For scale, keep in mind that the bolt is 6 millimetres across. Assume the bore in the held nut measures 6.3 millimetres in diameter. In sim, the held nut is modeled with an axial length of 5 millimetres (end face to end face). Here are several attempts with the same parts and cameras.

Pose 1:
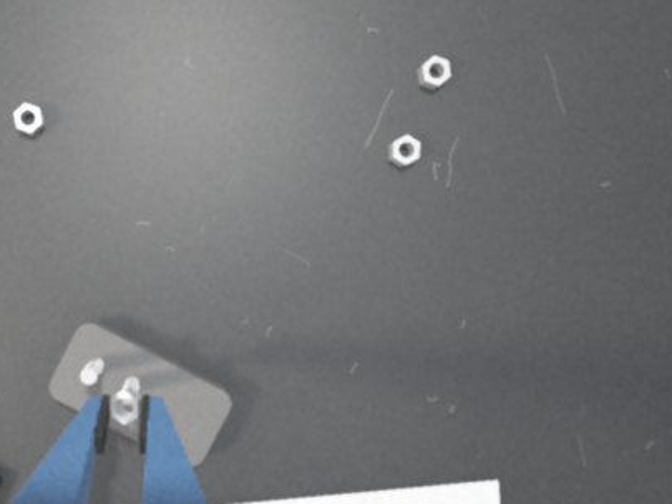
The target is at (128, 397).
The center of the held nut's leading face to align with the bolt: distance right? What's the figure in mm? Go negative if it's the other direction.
-1.3

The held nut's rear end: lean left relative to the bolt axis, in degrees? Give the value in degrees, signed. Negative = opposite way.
19

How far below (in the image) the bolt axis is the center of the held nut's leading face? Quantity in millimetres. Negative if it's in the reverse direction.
-0.1

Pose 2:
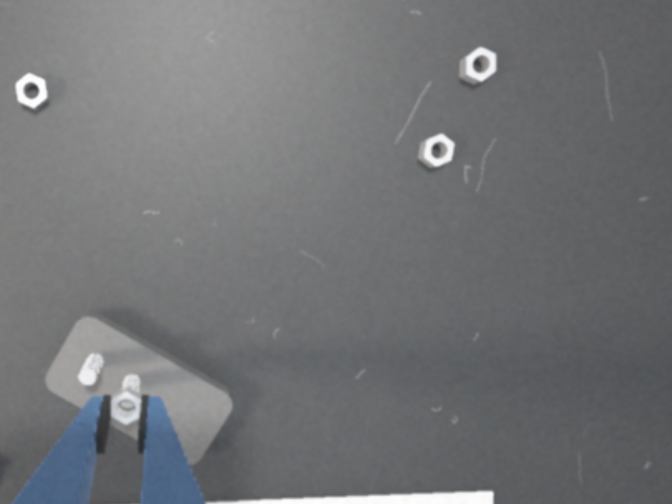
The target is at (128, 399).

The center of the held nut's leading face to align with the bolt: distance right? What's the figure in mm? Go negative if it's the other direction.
0.0

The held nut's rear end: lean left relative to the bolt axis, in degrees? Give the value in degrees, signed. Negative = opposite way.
0

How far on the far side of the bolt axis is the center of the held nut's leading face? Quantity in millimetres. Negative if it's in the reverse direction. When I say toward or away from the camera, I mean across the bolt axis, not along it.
0.0

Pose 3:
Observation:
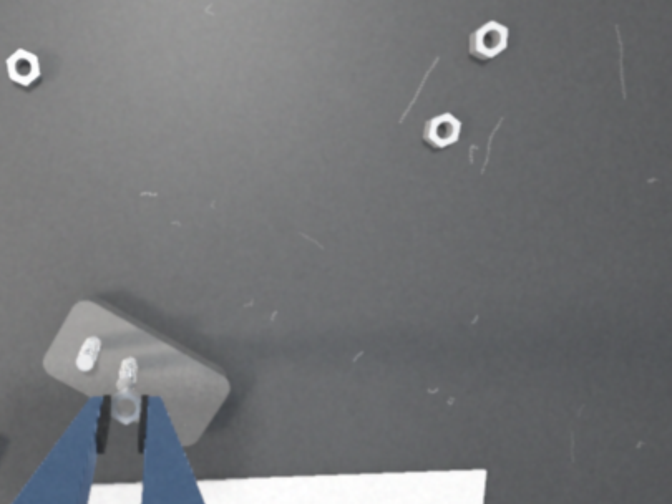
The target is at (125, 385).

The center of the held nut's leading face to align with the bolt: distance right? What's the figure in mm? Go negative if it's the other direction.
-1.8

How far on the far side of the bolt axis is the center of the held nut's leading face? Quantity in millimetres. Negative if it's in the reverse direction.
4.4

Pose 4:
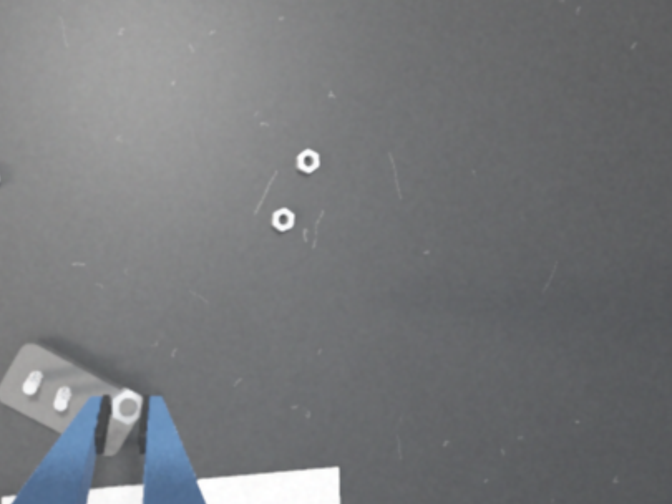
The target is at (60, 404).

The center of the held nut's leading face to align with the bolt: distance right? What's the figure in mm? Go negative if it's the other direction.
-24.0

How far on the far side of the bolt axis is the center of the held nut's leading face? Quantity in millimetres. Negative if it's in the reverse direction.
-24.9

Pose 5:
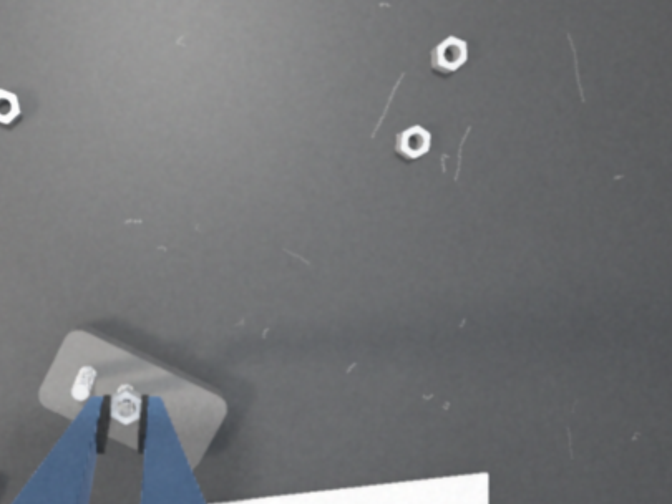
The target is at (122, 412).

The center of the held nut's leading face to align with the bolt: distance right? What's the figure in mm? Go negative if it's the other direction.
-1.2

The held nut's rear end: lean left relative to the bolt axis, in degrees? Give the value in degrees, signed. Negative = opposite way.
2

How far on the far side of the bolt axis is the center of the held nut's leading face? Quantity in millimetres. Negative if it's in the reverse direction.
-4.3

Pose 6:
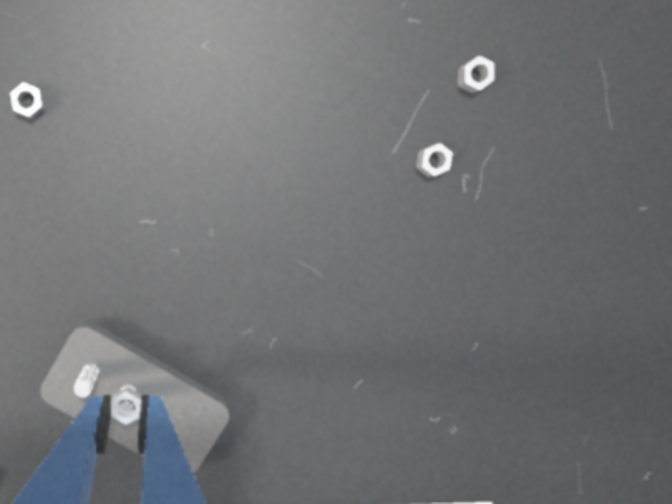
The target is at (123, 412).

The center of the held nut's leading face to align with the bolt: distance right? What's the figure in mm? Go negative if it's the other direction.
-0.7

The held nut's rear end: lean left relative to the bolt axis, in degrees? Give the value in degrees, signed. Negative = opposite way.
2

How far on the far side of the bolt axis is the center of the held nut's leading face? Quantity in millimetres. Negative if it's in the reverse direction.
-3.7

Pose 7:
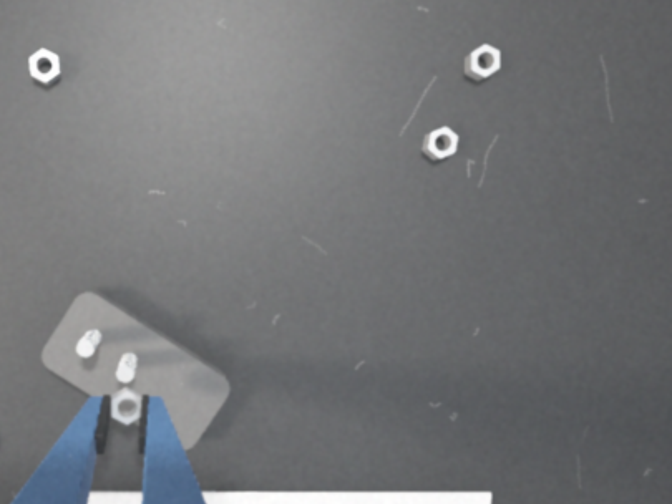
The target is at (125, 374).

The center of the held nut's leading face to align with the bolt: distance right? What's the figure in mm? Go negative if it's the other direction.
-3.0

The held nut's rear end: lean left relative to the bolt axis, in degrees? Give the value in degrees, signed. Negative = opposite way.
-9

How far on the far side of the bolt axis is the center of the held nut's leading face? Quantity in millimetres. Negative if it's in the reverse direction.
9.1

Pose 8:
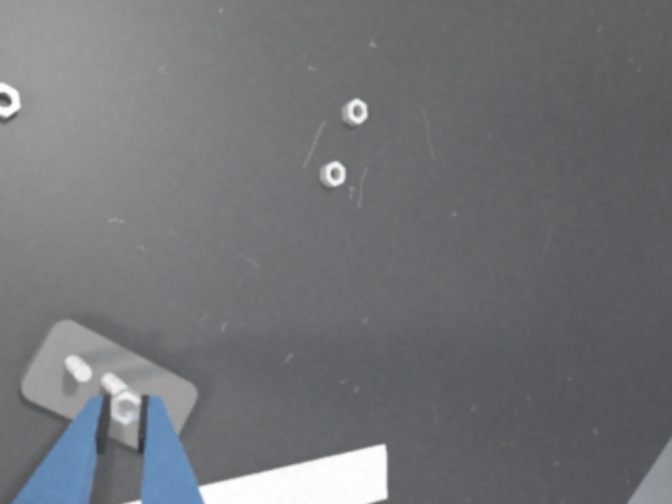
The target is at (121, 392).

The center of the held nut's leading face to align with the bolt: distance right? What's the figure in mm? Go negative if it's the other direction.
1.3

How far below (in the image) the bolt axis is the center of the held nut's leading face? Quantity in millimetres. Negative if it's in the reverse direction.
0.7
